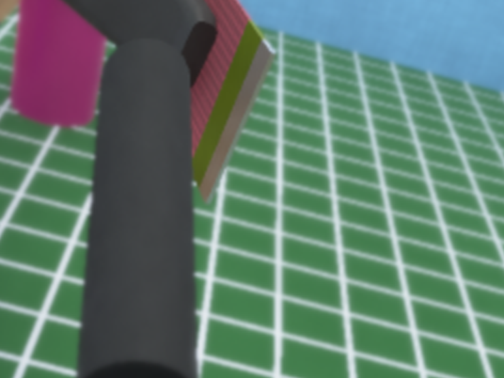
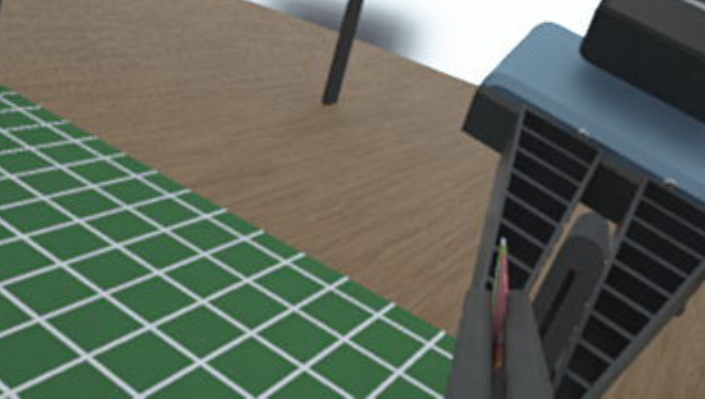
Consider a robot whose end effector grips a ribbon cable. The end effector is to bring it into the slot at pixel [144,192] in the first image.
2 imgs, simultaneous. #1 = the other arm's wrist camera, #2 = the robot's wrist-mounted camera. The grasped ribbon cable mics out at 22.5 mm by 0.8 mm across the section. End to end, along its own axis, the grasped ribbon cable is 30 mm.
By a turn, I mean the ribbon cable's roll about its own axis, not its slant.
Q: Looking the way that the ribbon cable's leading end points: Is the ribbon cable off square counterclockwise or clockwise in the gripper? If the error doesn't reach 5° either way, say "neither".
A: Clockwise
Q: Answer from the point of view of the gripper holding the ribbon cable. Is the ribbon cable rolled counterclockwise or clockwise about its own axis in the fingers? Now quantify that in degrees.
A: Clockwise, 8.5°
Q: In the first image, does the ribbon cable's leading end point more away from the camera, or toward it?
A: Toward
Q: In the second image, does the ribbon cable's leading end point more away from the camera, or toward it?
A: Away
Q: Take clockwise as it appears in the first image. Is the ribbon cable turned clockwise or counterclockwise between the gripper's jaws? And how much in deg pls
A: Counterclockwise, 8.5°
